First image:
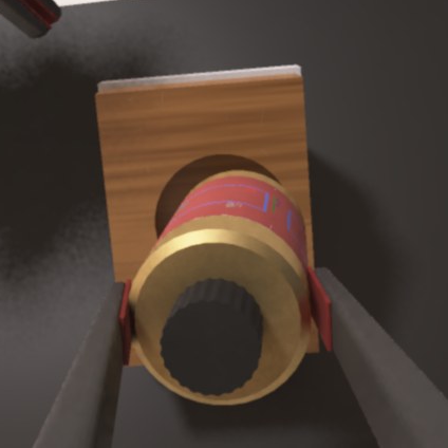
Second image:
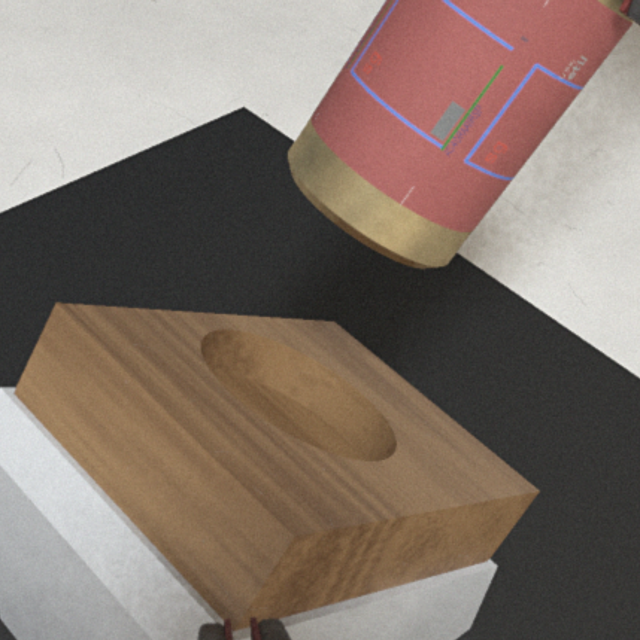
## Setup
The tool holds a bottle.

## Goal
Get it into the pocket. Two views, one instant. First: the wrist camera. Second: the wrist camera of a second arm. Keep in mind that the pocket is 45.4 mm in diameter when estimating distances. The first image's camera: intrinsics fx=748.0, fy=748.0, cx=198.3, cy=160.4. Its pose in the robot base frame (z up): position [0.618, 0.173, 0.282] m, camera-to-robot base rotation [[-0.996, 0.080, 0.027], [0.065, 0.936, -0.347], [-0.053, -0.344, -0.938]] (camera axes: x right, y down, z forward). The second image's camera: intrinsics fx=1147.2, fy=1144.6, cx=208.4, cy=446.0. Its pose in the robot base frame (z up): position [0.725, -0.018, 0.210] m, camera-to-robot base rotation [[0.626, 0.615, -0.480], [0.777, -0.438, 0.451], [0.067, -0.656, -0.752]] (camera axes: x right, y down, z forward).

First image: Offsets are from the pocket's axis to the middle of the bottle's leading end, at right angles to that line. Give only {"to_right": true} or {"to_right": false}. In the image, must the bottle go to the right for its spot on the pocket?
{"to_right": false}

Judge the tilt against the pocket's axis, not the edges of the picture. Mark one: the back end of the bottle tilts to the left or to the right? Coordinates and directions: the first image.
left

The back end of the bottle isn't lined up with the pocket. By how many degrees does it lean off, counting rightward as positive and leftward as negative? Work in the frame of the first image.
-6°

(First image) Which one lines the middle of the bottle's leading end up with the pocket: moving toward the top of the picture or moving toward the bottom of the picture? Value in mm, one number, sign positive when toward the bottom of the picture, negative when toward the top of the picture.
7

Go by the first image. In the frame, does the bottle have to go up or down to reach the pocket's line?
It has to go down in the frame.
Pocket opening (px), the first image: (223, 221)
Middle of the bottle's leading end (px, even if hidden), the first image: (240, 233)
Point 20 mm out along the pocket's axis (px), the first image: (224, 238)
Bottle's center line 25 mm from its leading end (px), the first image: (233, 260)
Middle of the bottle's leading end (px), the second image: (363, 214)
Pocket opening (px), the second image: (300, 392)
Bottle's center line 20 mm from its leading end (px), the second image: (427, 123)
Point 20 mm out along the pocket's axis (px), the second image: (349, 310)
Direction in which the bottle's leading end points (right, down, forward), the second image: [-0.51, 0.71, 0.48]
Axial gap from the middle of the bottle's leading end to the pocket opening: 38 mm
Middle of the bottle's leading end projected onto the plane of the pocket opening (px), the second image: (266, 379)
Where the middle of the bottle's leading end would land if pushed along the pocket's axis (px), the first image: (235, 201)
